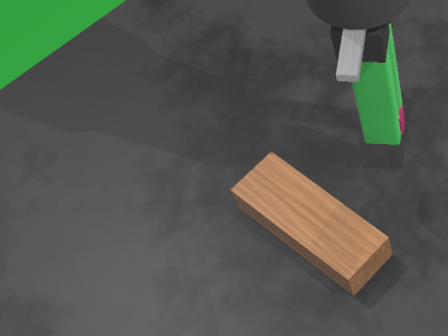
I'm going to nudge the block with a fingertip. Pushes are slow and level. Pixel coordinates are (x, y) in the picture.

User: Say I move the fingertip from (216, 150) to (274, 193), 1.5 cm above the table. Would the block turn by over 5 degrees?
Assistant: No
